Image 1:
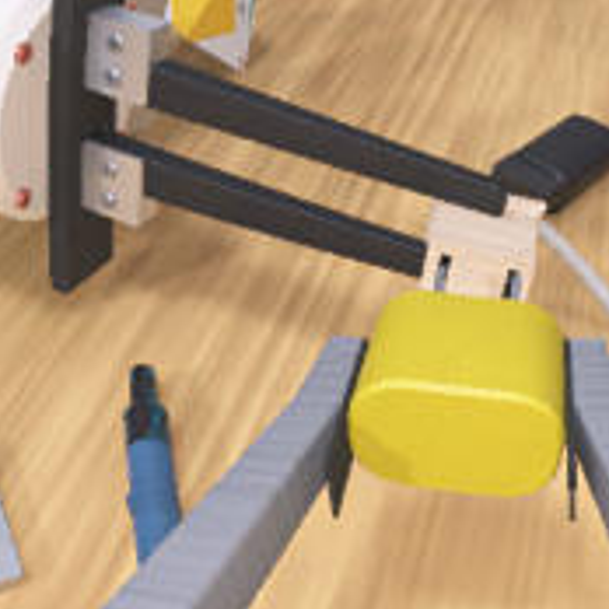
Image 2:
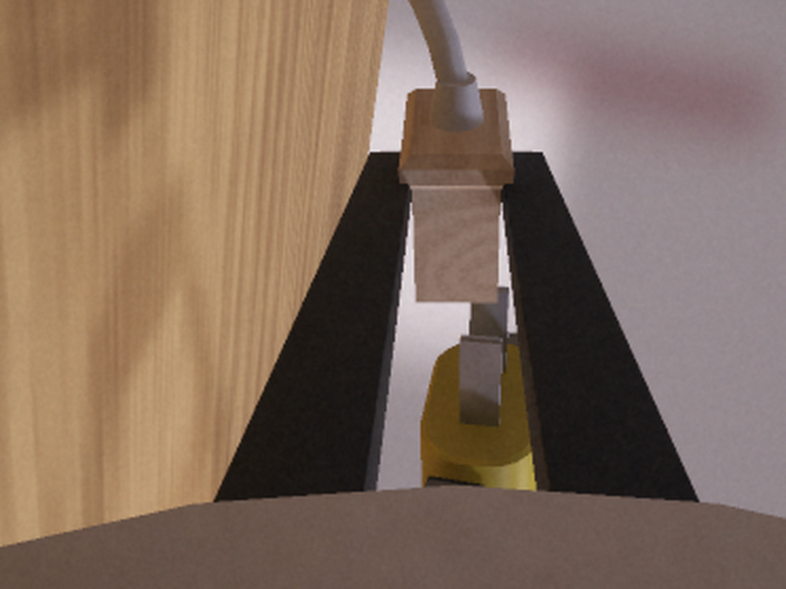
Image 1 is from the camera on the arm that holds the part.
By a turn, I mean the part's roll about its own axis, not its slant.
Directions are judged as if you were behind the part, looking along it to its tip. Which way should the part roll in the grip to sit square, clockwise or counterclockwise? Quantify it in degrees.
counterclockwise, 6.5°
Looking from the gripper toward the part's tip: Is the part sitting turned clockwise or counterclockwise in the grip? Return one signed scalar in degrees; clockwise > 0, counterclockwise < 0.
6.5
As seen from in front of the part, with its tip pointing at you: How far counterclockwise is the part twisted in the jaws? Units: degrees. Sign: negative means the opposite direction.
6.5
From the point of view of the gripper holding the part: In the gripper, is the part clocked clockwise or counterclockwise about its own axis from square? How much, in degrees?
clockwise, 6.5°
